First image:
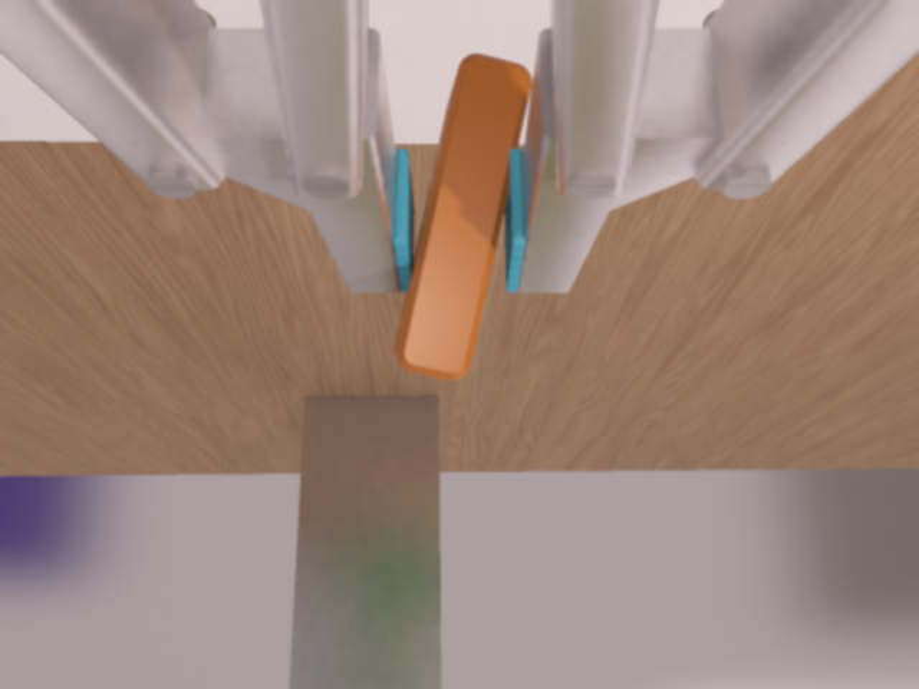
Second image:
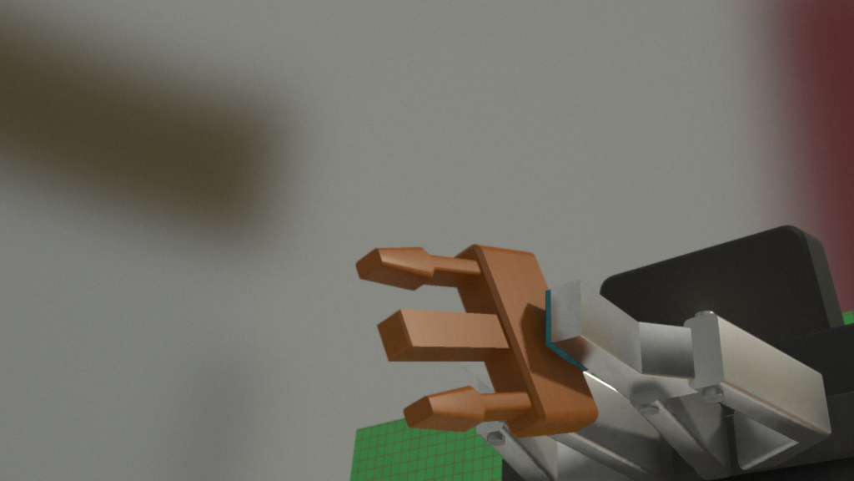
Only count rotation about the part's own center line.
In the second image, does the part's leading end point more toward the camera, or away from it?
Toward
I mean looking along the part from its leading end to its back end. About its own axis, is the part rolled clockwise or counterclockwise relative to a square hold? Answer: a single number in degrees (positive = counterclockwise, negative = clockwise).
12
